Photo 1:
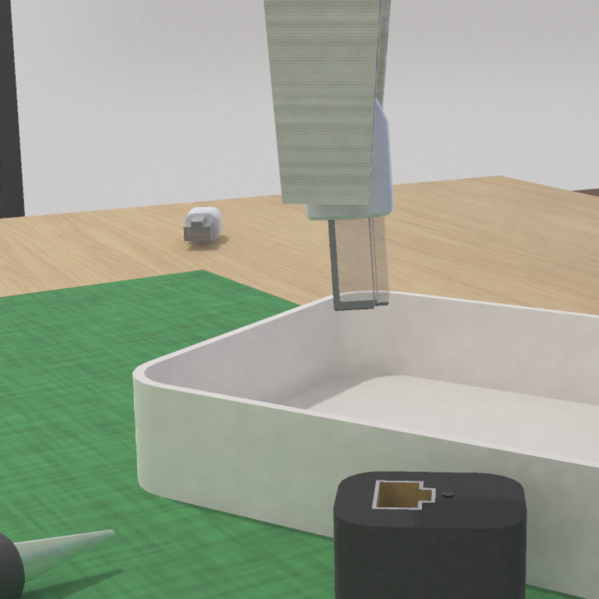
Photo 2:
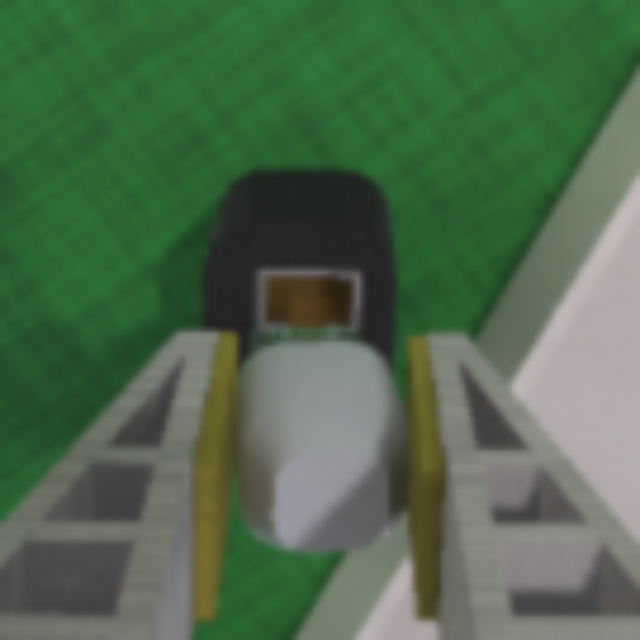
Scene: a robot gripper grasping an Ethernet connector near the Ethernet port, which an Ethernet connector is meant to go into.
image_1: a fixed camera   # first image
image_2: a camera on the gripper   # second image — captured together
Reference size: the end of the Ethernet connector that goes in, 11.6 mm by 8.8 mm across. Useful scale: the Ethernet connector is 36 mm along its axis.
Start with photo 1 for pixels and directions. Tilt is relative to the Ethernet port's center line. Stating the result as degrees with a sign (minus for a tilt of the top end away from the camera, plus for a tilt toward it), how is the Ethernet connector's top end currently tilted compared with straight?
-6°
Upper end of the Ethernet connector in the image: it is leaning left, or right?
left
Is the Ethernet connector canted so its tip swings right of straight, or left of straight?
Right
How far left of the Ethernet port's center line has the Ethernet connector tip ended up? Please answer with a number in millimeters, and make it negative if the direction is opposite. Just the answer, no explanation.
+6.7
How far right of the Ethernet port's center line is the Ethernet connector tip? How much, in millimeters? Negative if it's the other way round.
-6.7
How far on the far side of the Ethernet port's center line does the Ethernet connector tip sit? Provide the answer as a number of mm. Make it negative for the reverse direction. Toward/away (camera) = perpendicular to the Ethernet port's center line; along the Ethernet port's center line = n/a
+0.2
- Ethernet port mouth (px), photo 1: [398, 494]
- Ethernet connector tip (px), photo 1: [356, 305]
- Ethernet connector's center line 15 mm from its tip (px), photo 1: [350, 215]
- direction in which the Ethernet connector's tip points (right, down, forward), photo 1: [0.07, 0.99, 0.12]
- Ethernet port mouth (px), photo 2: [309, 300]
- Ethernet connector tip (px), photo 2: [302, 355]
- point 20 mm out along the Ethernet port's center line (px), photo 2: [305, 362]
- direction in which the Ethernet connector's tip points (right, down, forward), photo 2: [-0.15, -0.15, 0.98]
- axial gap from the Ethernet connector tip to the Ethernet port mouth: 33.6 mm
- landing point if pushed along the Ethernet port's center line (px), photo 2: [308, 252]
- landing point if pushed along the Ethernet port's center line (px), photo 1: [359, 494]
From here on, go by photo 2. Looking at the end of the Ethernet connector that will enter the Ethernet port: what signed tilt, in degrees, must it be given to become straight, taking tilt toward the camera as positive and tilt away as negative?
4°
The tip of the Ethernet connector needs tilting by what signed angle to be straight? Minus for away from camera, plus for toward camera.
+4°
